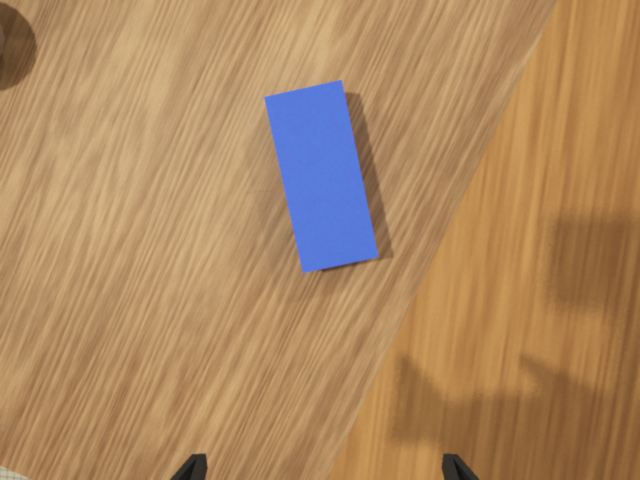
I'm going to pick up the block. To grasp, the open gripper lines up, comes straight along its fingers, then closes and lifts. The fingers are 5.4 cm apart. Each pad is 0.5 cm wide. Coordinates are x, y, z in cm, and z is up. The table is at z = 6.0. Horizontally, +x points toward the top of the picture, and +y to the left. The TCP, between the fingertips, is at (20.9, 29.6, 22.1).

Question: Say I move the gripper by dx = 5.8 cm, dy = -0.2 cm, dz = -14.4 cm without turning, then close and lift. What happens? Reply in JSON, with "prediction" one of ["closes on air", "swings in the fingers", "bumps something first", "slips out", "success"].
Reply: {"prediction": "success"}

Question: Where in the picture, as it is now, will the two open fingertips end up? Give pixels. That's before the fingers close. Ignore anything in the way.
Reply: (274, 203) and (380, 203)

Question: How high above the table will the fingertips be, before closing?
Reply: 1.7 cm

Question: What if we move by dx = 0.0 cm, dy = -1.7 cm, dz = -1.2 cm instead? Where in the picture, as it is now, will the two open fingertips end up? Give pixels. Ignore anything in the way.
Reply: (284, 436) and (497, 436)

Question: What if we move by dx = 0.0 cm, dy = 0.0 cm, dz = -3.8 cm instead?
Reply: (235, 396) and (412, 396)

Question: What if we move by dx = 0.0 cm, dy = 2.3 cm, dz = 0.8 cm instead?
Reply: (90, 479) and (342, 479)
